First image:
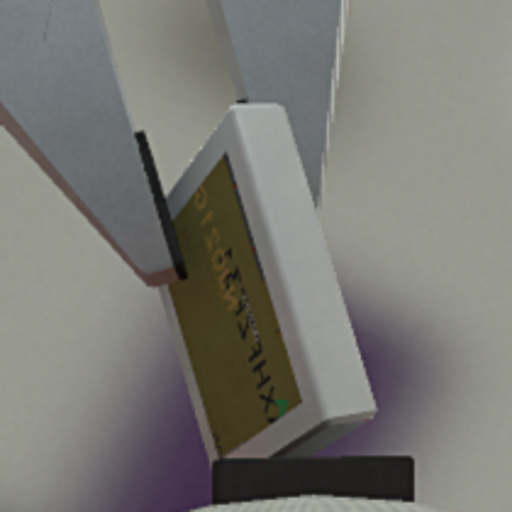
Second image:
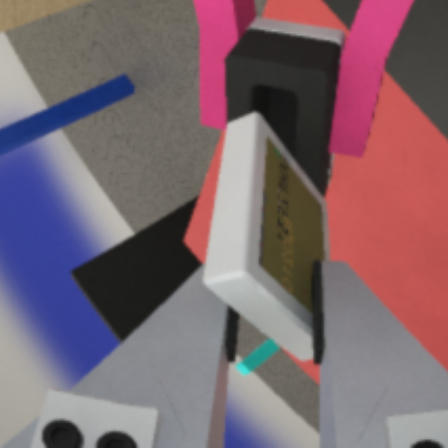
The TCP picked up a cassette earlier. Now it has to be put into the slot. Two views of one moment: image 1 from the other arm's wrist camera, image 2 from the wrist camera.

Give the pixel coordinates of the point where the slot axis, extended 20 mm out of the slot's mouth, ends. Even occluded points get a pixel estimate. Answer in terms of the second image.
[248, 200]
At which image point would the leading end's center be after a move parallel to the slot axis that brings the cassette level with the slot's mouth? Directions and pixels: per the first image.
[292, 483]
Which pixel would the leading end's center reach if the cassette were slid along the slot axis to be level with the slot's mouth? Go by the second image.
[284, 156]
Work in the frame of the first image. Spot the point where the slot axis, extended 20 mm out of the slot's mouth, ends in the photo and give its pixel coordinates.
[311, 356]
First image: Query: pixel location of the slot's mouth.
[313, 482]
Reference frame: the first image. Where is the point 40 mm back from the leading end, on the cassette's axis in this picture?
[221, 222]
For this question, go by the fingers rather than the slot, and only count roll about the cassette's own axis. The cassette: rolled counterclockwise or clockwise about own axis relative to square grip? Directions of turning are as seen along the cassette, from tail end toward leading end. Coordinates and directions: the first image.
counterclockwise
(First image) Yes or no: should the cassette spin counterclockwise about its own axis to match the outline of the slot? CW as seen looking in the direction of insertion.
no
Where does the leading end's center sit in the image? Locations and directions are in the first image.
[292, 459]
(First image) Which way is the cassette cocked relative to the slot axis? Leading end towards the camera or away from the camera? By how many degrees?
towards, 1.4°
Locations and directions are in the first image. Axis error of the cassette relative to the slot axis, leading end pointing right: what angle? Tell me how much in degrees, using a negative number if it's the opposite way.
15.9
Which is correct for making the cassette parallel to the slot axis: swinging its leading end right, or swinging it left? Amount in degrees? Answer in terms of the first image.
left, 15.9°
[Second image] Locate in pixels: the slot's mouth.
[272, 151]
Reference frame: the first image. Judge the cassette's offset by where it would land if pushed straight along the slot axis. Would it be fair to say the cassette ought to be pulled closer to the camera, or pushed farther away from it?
pulled
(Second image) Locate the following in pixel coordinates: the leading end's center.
[280, 165]
